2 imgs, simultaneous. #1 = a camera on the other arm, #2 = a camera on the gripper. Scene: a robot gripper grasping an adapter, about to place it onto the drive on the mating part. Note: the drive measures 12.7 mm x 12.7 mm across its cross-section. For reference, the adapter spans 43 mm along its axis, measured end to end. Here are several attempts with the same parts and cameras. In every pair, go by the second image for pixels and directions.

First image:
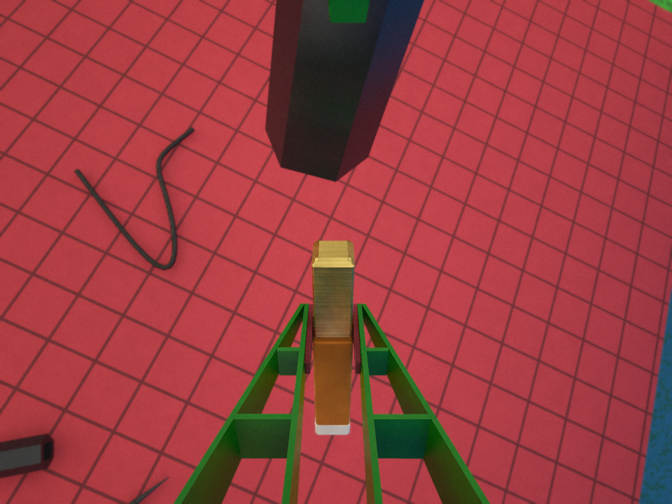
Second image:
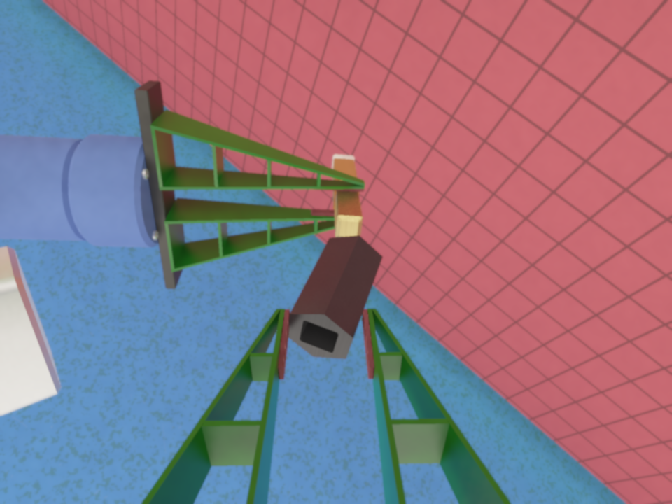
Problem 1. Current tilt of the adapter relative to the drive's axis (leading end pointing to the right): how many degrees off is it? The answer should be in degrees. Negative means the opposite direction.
+20.1
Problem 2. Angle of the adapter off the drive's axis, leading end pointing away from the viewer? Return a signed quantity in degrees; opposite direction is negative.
-8.3
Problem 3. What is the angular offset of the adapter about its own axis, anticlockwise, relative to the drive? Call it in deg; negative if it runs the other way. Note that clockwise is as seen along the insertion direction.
-7.1
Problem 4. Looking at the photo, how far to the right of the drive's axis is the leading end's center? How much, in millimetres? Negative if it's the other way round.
+0.5

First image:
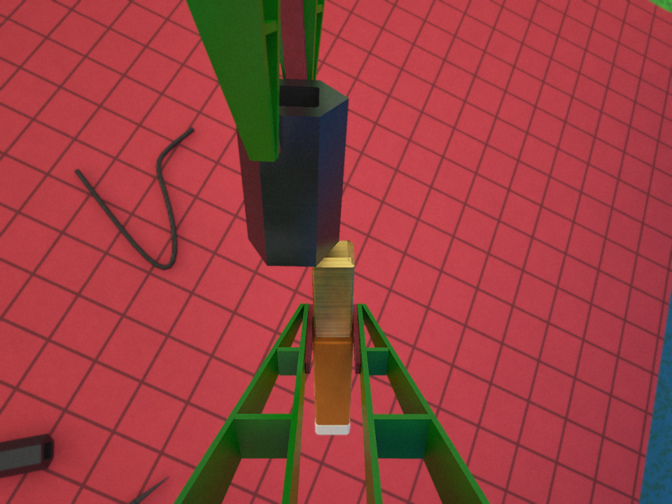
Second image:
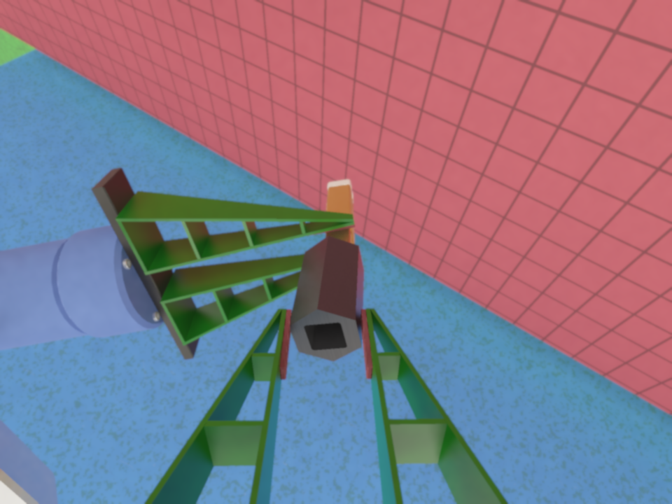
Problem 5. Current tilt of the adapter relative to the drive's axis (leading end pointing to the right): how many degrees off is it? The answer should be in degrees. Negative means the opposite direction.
+3.0
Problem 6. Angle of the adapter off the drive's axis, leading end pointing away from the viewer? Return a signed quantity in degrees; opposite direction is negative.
-3.1
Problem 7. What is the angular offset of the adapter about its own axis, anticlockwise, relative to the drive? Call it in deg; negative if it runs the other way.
+1.1
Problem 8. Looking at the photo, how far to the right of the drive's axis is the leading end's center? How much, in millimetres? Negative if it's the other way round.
-2.1
